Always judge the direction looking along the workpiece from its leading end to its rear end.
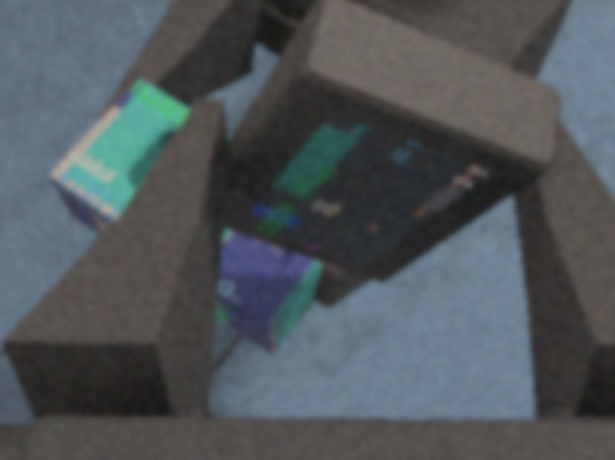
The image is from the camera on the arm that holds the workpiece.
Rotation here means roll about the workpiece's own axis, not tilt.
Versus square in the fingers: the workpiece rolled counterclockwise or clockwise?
Counterclockwise
